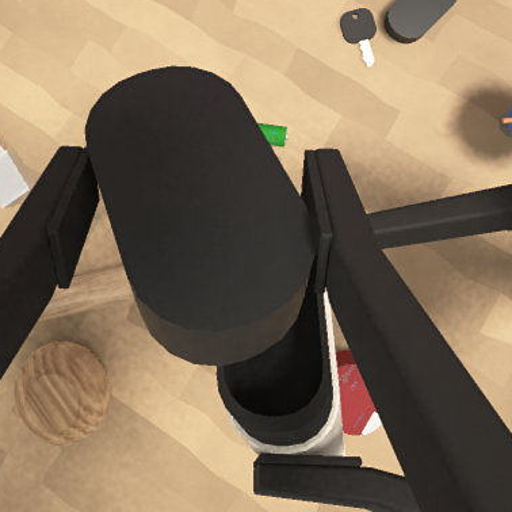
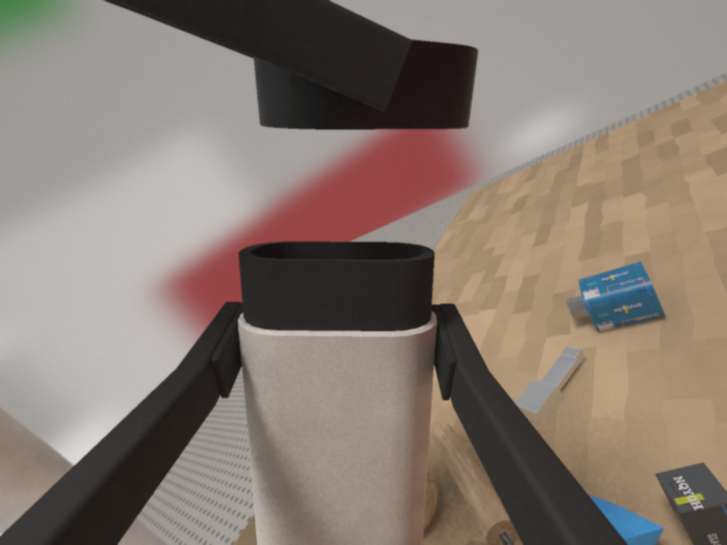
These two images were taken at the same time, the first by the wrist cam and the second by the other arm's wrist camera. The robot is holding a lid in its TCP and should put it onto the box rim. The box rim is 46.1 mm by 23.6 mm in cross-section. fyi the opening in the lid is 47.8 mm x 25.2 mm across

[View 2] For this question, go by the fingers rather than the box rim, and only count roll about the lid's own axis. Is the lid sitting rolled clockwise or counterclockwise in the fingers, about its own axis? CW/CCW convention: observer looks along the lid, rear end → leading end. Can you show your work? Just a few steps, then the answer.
Across its leading end, its midline runs from [260, 126] to [454, 125]
Square in the fingers, that would run from [263, 123] to [473, 128]
So it's rolled about 24° counterclockwise
So: Counterclockwise
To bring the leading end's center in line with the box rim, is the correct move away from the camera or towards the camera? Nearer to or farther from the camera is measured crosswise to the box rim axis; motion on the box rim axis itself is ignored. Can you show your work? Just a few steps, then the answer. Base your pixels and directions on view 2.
View 2: leading end at [368, 126], box rim at [337, 249]
View 1: leading end at [195, 222], box rim at [270, 311]
Let g be the gap along the axis, d the offset away from view 2's camera, and s the offset to the right in view 2
s ≈ 7.4 mm
In view 2 it looks 30.7 mm out along the axis: 0.98 g + 0.19 d - 0.01 s = 30.7
In view 1 it looks -8.2 mm across the axis (right is positive): -0.97 d + 0.25 s = -8.2
Solving: g = 29.4 mm, d = 10.4 mm
So: Towards
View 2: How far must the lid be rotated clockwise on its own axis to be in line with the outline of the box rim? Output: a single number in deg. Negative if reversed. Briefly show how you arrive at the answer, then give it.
Across its leading end, its midline runs from [260, 126] to [454, 125]
Matched to the box rim, that would run from [263, 123] to [473, 128]
So it's rolled about 24° counterclockwise
So: 24
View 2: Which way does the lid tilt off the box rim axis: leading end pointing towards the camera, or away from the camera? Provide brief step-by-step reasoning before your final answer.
If it were straight, the lid would be seen about 97° from end-on
It's seen about 87° from end-on
Its rear end leans 97 - 87 = 10° towards the camera, so its leading end points away from the camera
So: Away
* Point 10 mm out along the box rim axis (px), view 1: [264, 294]
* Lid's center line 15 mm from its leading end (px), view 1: [191, 179]
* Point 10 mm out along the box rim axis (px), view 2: [337, 207]
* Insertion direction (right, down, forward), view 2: [-0.01, 0.97, 0.26]
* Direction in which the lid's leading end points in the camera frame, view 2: [-0.02, 0.91, 0.42]
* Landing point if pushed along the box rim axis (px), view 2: [367, 242]
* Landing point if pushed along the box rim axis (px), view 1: [223, 282]
